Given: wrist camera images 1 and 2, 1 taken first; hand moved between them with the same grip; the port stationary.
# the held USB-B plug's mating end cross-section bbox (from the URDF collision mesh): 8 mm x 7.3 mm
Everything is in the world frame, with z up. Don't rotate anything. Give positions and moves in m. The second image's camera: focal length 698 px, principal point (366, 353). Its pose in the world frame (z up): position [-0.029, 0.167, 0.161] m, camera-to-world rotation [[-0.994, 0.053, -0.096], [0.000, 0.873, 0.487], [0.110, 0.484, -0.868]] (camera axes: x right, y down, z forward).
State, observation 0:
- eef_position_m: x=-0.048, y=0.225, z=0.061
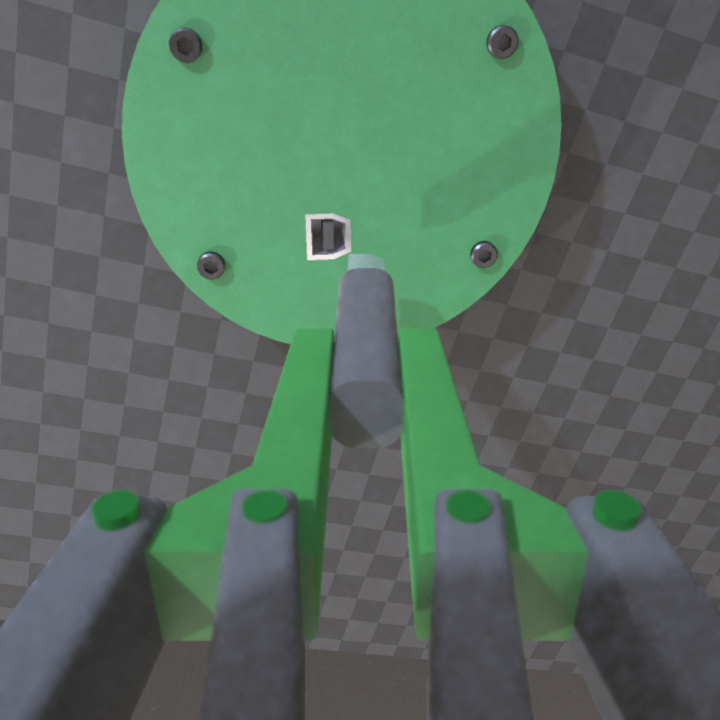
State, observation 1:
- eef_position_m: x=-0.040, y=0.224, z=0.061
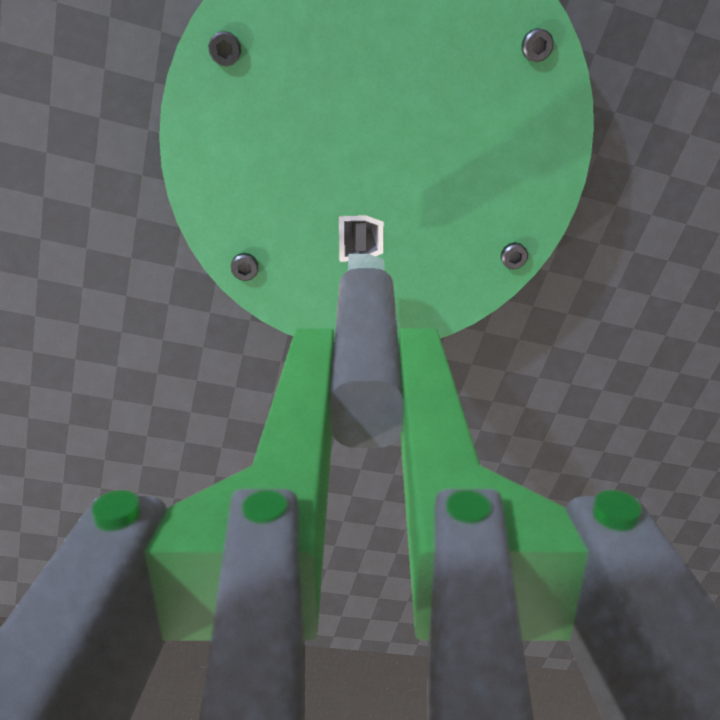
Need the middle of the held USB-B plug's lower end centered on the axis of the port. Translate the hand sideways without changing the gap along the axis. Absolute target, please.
x=-0.040, y=0.220, z=0.061
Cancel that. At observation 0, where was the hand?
x=-0.048, y=0.225, z=0.061
